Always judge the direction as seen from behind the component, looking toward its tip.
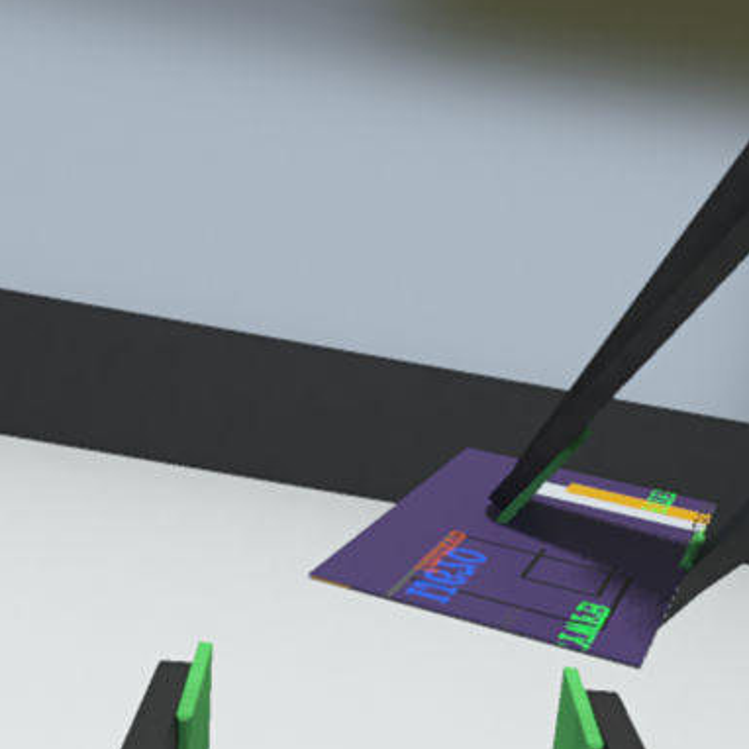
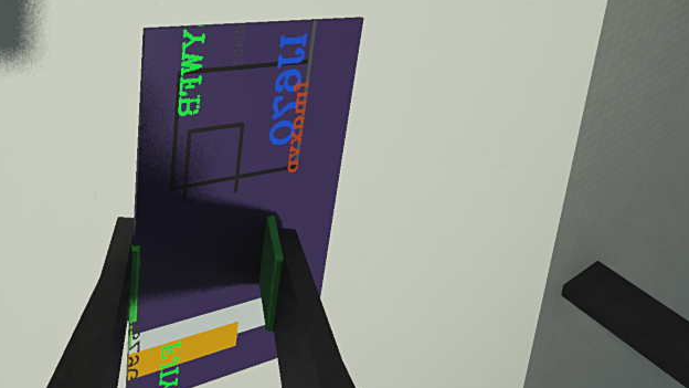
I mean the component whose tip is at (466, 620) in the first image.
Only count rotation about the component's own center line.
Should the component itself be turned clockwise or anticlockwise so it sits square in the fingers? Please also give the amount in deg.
32° anticlockwise
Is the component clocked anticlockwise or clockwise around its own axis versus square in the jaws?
Clockwise
